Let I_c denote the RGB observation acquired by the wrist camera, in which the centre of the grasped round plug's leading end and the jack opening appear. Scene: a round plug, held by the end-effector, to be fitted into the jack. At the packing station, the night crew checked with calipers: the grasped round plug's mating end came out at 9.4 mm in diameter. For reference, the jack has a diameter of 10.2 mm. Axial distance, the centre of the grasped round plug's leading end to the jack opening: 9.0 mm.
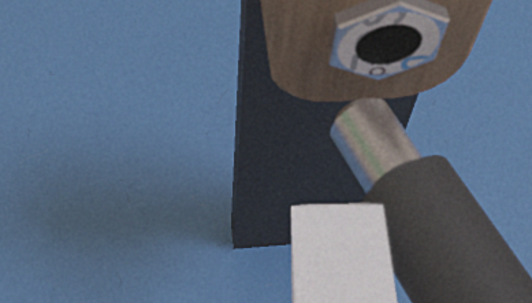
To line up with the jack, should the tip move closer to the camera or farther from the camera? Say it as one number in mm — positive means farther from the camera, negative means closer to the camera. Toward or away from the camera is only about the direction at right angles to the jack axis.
-2

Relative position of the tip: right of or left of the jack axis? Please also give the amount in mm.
Left, 7 mm

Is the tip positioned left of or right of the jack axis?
Left

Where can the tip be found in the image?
(354, 113)

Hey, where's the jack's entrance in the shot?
(388, 44)

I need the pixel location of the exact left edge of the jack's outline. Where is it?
(355, 52)

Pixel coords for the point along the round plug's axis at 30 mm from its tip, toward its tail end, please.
(469, 289)

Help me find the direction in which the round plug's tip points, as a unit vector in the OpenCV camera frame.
[-0.42, -0.71, 0.57]

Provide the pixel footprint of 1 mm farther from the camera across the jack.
3.8

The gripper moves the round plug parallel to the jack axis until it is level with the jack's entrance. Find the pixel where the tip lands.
(344, 63)

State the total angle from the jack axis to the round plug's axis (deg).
19 deg
